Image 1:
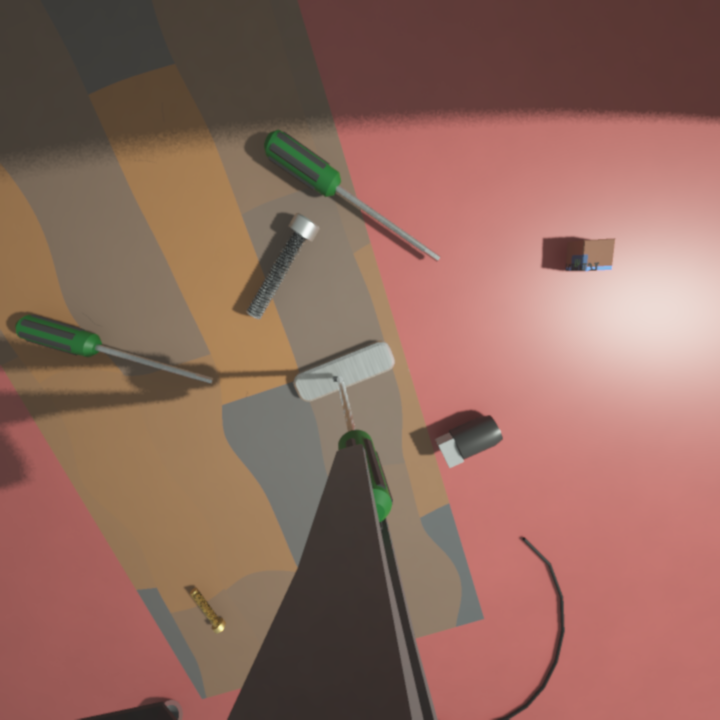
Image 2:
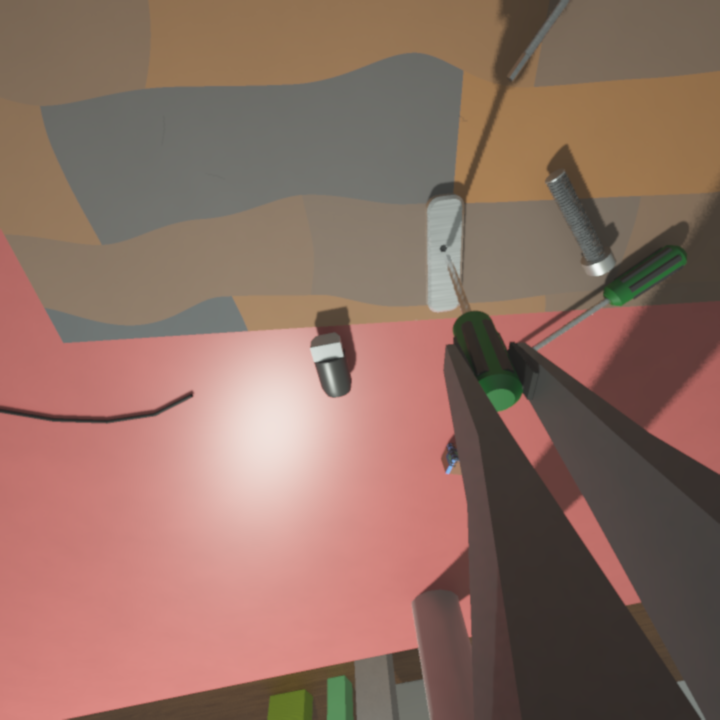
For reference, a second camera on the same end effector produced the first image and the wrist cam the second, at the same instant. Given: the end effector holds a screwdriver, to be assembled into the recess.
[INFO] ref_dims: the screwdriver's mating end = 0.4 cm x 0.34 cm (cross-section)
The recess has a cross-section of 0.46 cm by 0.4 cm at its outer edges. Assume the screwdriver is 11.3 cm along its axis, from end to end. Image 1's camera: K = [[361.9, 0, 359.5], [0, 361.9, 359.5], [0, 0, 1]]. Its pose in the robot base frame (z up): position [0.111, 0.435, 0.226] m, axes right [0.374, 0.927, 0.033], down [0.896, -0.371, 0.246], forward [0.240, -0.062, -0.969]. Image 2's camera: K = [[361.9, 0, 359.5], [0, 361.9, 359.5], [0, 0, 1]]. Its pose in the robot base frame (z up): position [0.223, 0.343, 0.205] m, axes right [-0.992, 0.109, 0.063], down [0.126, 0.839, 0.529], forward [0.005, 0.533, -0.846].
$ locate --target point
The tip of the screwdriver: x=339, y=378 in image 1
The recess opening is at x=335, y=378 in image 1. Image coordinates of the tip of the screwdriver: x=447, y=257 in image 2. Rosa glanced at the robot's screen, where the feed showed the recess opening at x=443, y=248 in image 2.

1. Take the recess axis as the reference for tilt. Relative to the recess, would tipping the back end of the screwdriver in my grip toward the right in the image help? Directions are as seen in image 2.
Yes

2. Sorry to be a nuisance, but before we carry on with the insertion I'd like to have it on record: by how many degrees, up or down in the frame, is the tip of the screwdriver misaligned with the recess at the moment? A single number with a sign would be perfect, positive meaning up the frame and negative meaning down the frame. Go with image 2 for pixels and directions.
+4.5°

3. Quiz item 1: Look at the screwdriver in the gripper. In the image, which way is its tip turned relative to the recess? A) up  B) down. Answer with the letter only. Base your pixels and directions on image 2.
A

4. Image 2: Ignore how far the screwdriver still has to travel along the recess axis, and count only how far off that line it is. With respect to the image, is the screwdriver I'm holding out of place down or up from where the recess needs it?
down

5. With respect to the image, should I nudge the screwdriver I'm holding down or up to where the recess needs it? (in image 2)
up

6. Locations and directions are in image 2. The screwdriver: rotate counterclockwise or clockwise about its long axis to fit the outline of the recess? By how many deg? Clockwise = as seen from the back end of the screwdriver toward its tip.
Can't tell exactly from this view: somewhere between 11.0° clockwise and 22.0° counterclockwise. A closer look or another angle would help.
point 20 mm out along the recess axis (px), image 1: x=334, y=389
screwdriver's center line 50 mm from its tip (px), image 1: x=349, y=418
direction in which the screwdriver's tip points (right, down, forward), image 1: [-0.14, -0.34, 0.93]
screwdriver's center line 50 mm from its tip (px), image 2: x=462, y=299
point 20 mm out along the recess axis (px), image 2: x=453, y=259
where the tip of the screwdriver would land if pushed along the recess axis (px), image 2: x=444, y=254
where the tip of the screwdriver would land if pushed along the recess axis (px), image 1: x=340, y=376

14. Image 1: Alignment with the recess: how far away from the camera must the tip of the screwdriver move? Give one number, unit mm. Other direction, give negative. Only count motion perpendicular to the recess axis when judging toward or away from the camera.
+2.1

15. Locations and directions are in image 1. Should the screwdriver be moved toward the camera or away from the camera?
away from the camera
